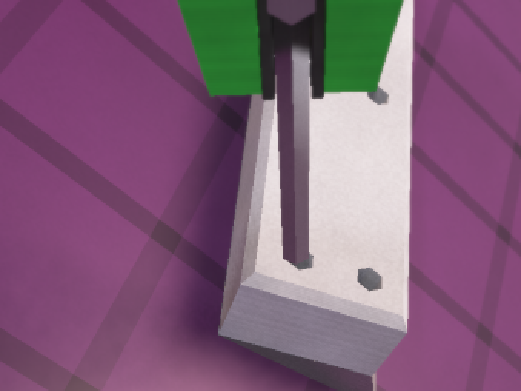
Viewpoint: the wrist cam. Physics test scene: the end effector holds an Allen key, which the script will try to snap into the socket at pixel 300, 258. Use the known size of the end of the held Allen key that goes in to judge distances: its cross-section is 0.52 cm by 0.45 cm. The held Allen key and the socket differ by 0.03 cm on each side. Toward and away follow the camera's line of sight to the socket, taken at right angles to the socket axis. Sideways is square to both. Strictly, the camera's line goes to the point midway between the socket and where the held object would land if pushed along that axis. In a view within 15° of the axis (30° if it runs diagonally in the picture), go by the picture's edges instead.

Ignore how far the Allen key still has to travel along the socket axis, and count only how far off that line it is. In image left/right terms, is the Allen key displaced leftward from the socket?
Yes
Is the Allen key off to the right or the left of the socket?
It's off to the left.
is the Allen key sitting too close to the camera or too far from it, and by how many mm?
too close to the camera, 6.2 mm
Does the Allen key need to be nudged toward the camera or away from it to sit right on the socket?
Away from it
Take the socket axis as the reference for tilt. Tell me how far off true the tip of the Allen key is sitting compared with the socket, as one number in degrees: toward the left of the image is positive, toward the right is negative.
-18°
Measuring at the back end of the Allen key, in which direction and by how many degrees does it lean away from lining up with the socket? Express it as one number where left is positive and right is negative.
+18°
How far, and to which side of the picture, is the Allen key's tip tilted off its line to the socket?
18° to the right
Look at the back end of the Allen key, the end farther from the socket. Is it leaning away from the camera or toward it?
Toward it
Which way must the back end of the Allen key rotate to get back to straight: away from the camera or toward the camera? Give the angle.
Away from the camera, 8°
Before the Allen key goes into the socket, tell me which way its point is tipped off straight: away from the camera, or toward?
Away
